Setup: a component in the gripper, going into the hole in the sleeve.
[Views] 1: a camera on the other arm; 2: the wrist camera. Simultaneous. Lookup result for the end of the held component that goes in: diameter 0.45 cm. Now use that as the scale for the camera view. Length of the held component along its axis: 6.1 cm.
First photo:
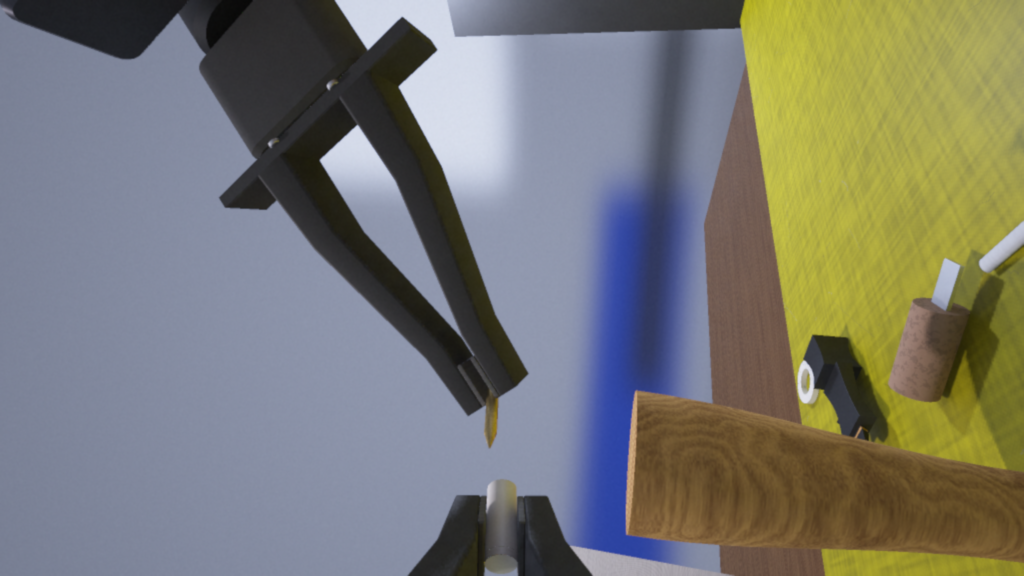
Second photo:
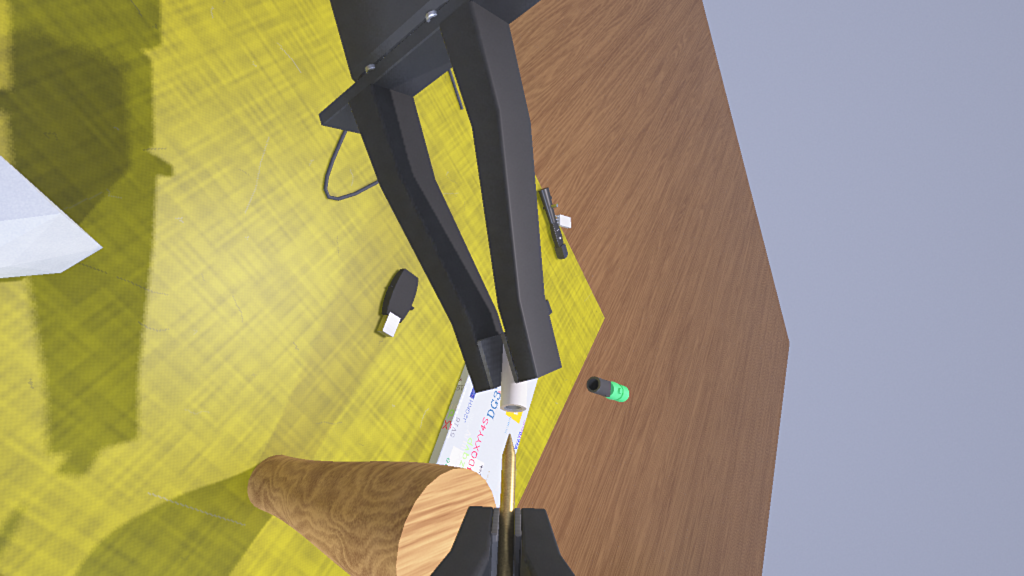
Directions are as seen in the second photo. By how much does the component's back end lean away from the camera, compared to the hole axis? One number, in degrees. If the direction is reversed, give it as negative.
2
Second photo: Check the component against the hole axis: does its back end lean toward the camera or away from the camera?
away
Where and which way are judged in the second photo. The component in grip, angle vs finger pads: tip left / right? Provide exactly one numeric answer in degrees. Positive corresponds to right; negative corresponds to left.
0
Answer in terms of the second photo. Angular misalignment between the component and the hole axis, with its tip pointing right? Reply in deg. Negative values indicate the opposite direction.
0
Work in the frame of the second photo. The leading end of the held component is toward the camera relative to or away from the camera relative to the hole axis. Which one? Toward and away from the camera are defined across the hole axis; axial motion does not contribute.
toward
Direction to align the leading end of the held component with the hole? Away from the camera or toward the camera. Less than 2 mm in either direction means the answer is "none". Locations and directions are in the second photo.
away
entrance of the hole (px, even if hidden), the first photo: (502, 488)
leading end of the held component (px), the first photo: (489, 447)
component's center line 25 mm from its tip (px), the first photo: (492, 397)
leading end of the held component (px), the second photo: (509, 433)
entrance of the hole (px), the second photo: (513, 408)
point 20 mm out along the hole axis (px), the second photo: (510, 469)
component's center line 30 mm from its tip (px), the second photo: (506, 538)
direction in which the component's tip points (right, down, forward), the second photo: [0.03, -0.87, 0.49]
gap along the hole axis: 11 mm
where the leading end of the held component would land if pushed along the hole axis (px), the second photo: (511, 401)
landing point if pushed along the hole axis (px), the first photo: (488, 474)
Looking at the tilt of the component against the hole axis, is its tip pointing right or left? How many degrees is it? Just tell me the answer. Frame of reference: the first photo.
left, 1°
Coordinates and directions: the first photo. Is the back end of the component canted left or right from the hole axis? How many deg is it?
right, 1°
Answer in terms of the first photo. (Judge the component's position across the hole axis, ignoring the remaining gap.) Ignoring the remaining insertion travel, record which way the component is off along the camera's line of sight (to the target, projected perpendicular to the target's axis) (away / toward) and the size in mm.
Toward, 6 mm
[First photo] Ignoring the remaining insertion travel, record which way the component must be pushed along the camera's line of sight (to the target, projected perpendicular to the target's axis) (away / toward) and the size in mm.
Away, 6 mm
